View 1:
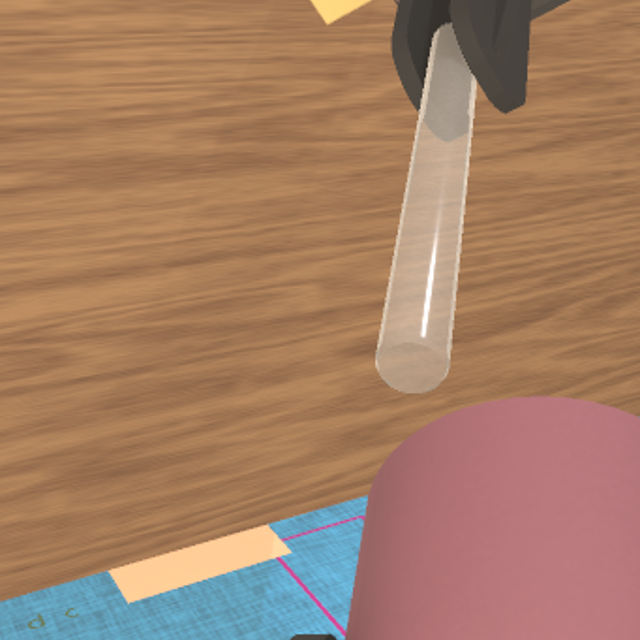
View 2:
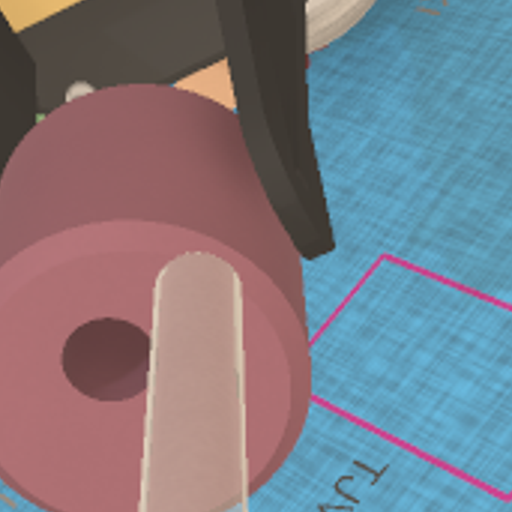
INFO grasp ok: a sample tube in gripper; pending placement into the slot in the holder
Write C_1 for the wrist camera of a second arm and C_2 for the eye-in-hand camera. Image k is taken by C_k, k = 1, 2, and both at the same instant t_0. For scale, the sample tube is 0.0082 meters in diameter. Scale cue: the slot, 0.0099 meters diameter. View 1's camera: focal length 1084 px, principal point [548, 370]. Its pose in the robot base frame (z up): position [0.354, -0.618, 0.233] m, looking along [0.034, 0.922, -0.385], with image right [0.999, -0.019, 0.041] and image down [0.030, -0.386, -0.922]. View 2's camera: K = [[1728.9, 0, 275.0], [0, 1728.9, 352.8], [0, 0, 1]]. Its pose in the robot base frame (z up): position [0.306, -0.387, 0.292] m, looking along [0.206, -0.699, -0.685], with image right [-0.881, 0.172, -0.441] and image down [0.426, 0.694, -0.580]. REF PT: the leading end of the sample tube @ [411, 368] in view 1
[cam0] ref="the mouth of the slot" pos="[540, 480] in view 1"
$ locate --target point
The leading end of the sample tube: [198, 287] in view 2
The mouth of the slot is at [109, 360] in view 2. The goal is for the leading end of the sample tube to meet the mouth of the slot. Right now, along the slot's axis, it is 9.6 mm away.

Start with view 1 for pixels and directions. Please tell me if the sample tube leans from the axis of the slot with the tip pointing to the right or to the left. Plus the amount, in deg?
0.0°

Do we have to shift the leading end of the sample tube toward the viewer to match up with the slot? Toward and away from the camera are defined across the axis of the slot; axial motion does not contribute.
no

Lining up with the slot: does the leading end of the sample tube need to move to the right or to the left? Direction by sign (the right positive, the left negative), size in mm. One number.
14.9

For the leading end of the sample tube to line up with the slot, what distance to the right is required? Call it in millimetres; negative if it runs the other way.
14.9
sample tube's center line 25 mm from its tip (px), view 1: [429, 242]
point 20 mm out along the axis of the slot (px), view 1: [540, 361]
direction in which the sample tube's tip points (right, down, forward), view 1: [0.01, 0.65, -0.76]
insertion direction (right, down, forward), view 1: [0.01, 0.65, -0.76]
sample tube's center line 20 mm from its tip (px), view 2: [196, 393]
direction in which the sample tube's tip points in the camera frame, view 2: [-0.03, -0.48, 0.87]
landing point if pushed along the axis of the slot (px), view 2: [199, 243]
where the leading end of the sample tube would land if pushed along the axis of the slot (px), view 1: [403, 428]
